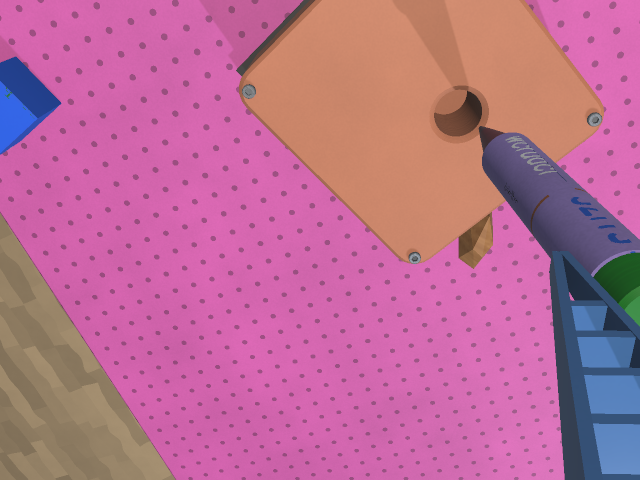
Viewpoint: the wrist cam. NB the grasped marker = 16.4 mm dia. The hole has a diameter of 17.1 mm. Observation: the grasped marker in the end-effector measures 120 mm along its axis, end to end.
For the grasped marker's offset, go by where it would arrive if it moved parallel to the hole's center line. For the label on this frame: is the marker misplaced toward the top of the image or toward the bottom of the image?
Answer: Bottom
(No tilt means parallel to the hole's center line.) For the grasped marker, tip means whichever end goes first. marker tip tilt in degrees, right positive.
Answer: -4
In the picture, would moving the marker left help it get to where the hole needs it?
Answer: Yes
